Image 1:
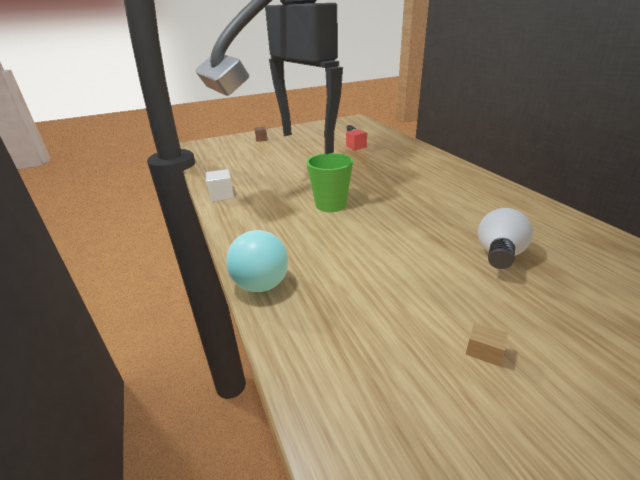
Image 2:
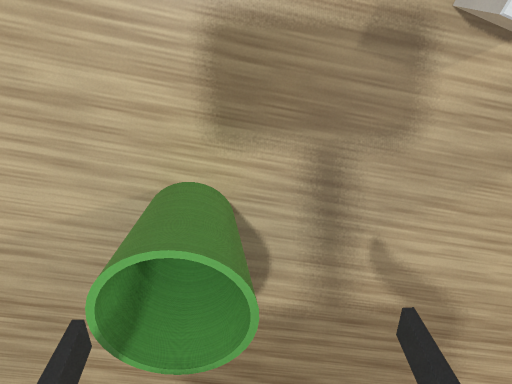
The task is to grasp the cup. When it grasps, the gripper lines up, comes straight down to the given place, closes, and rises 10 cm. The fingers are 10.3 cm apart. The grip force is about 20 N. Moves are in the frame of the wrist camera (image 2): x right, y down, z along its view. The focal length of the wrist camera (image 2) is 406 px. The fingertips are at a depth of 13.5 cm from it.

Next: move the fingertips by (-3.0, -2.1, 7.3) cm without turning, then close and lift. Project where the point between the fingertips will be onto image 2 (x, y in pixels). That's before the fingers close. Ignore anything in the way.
(191, 238)

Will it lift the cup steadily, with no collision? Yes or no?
Yes
